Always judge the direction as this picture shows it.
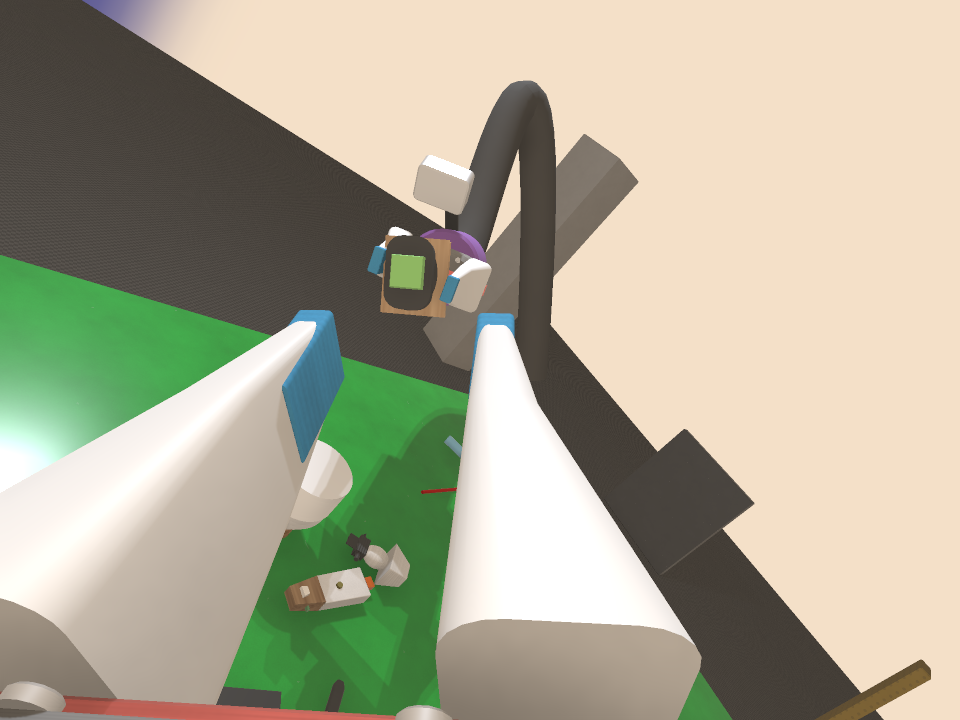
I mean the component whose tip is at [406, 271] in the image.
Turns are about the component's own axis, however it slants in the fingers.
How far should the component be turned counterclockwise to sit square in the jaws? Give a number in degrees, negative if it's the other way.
-17.1
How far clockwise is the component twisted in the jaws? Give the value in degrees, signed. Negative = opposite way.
-17.1
